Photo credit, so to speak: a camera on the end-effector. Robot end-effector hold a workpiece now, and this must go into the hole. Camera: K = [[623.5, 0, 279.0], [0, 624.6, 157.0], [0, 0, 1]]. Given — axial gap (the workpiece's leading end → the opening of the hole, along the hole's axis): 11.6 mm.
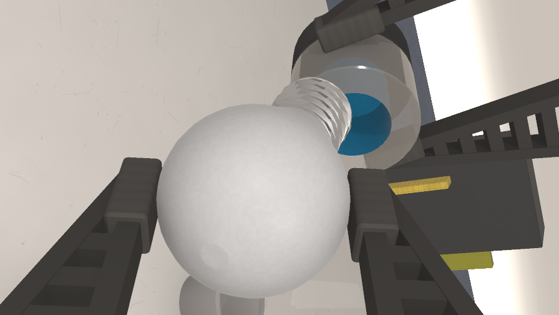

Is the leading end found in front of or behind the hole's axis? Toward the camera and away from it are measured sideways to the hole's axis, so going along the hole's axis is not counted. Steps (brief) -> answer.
Leading end at (315, 111), hole at (352, 125)
Gap along the axis ≈ 11.6 mm
Pushed straight in, it lands at (316, 83)
Its miss has a component of 42.2 px toward the viewer
Scale that way ≈ 3.56 px/mm
Offset = 42.2 / 3.56 = 11.9 mm
Final answer: in front
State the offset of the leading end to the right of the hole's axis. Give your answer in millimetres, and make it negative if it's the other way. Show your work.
Leading end at (315, 111), hole at (352, 125)
Gap along the axis ≈ 11.6 mm
Pushed straight in, it lands at (316, 83)
Its miss has a component of 36.2 px to the left
Scale that way ≈ 4.26 px/mm
Offset = 36.2 / 4.26 = 8.5 mm
Final answer: -8.5
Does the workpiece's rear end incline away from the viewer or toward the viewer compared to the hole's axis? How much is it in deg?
9 degrees toward
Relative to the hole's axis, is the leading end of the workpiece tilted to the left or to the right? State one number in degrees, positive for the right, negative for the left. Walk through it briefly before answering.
Leading end at (315, 111)
50 mm back along its center line: (221, 246)
If it were straight, that would be at (306, 294)
The difference has a component of 82.7 px to the left
At about 6.56 px/mm, that's 82.7 / 6.56 = 12.6 mm
Its rear end leans asin(12.6 / 50) = 15° that way, so its leading end points to the right
Final answer: 15
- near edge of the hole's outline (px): (353, 93)
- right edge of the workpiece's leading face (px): (350, 115)
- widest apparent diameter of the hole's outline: 77 px
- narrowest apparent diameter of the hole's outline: 62 px
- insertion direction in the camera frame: [0.07, -0.62, 0.78]
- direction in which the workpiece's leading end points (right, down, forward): [0.33, -0.46, 0.82]
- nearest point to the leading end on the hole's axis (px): (353, 155)
